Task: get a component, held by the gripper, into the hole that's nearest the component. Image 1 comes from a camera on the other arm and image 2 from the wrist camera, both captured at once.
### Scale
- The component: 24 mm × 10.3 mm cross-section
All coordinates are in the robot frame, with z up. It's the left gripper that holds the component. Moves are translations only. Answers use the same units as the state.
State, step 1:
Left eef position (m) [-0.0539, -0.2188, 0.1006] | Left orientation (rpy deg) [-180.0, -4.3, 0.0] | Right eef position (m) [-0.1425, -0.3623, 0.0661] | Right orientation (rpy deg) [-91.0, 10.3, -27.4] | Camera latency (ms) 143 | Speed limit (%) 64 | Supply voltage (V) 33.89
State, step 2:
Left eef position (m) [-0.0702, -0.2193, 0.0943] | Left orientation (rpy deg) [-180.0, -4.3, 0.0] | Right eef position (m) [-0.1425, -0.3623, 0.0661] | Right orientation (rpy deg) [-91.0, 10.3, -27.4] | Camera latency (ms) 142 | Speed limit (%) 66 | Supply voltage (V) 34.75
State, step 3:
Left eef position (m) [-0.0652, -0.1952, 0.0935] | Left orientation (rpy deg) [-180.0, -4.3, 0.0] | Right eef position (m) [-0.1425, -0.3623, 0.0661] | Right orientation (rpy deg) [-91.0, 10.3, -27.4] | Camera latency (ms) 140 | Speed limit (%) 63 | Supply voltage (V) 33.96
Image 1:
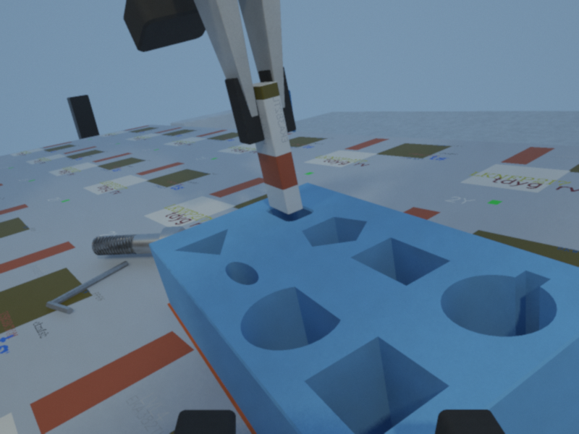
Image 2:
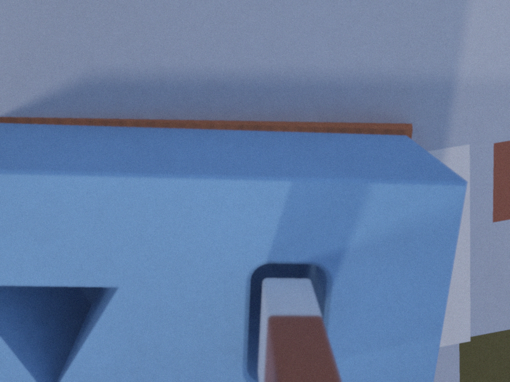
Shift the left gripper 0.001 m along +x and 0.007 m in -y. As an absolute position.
[-0.0642, -0.2022, 0.0935]
